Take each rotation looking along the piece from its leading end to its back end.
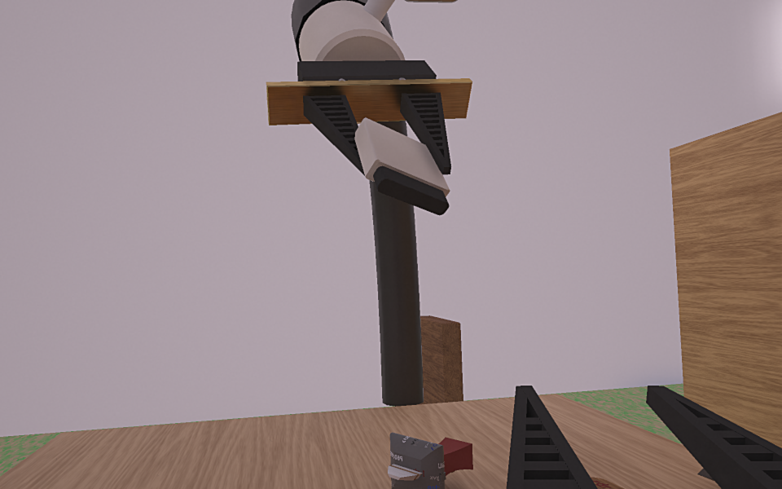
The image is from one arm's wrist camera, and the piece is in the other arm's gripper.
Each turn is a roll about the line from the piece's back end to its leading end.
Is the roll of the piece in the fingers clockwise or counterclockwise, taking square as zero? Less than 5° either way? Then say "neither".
clockwise

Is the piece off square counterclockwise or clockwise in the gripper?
clockwise
